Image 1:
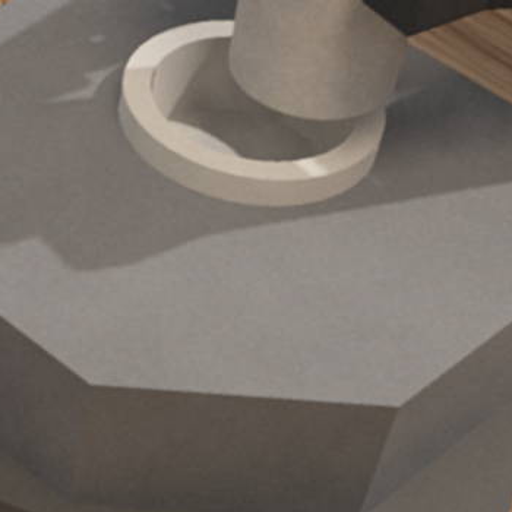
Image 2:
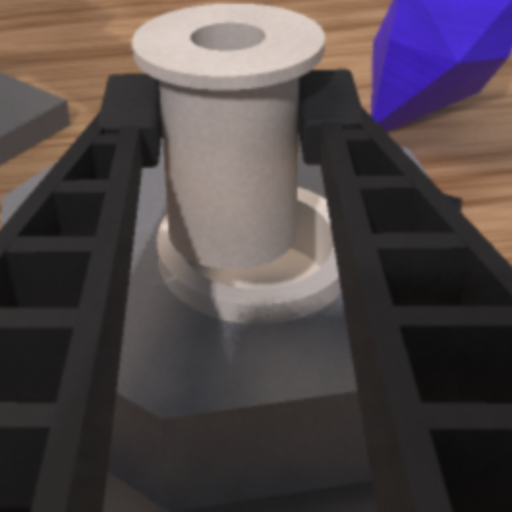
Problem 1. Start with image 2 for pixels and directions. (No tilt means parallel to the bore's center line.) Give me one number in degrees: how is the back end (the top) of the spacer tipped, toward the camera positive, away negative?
-3°

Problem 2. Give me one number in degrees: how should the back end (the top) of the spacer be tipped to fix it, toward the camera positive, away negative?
+3°

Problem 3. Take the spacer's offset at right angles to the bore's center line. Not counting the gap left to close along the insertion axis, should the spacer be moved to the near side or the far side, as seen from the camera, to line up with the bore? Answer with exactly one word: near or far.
far

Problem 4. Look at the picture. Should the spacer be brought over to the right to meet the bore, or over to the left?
right

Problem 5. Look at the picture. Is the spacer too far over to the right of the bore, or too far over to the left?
left
